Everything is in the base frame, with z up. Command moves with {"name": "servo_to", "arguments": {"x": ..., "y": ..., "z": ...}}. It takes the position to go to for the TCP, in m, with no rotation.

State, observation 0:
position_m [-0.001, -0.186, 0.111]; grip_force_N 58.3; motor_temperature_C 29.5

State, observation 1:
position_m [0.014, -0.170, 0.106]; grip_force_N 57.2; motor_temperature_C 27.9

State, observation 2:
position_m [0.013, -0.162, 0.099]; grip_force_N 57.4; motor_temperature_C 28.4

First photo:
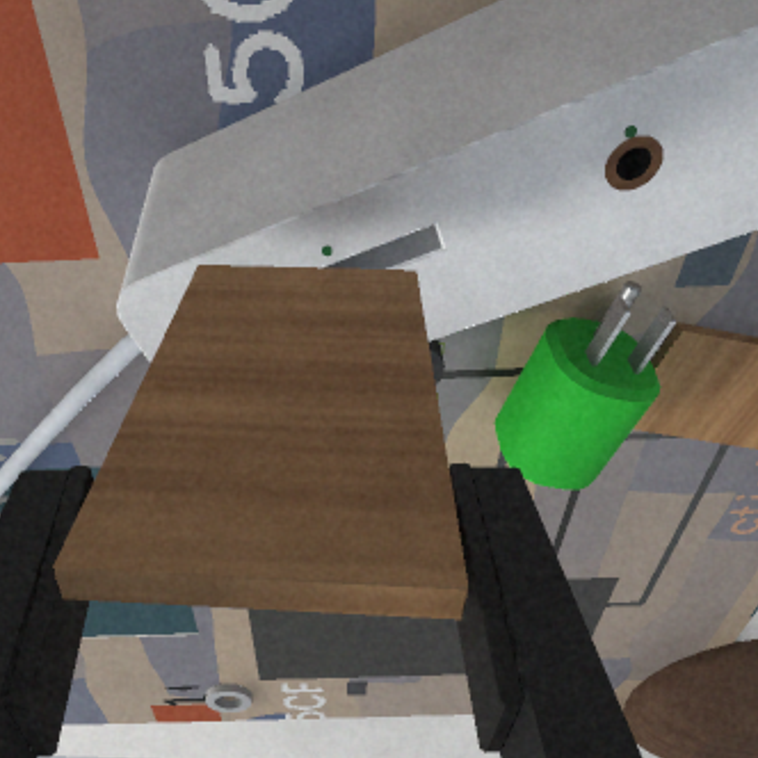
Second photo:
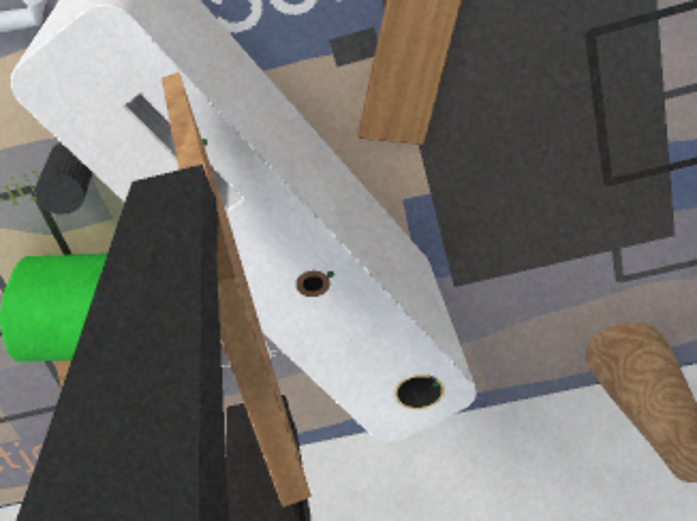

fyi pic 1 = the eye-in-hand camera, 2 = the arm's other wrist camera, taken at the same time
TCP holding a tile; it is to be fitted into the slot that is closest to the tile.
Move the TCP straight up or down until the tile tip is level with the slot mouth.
{"name": "servo_to", "arguments": {"x": 0.013, "y": -0.162, "z": 0.090}}
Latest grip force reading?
57.4 N
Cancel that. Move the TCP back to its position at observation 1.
{"name": "servo_to", "arguments": {"x": 0.014, "y": -0.170, "z": 0.106}}
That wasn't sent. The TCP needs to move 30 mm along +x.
{"name": "servo_to", "arguments": {"x": 0.043, "y": -0.162, "z": 0.099}}
